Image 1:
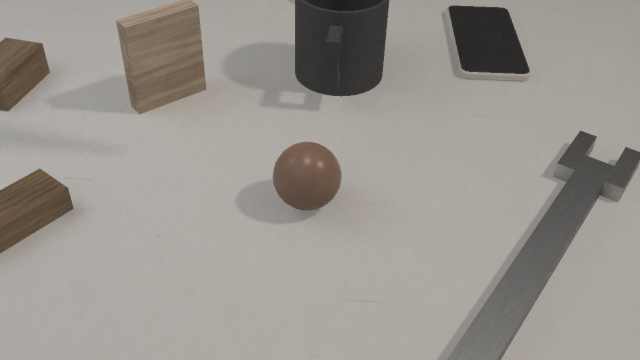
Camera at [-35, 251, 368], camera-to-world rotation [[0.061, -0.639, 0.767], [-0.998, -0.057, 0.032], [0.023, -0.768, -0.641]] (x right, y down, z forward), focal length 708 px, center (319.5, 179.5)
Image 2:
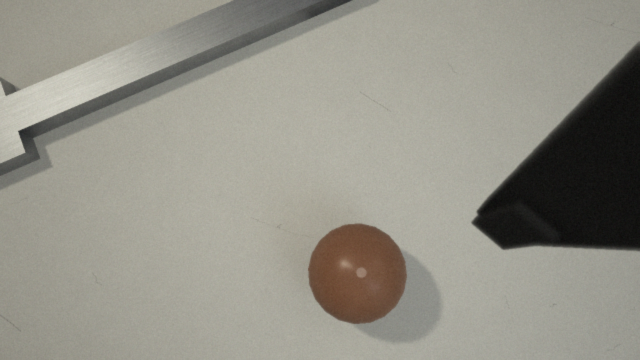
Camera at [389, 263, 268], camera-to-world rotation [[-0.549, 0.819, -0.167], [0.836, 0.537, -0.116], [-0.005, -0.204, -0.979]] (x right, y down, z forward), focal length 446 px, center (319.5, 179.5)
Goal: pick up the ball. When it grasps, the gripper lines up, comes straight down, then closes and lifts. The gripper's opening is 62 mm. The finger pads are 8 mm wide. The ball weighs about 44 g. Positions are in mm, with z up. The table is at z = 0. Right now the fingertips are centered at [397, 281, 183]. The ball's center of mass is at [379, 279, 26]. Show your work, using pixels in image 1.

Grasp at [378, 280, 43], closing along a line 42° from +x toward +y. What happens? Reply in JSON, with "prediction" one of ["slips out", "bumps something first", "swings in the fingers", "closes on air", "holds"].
Open fingertips: [281, 138] and [331, 180]
Their height above the table: 43 mm
Way in: clear.
The fingers overlap it by 9 mm from their tips.
They meet a corner or a slope.
That's too steep for friction to hold.
Answer: {"prediction": "slips out"}
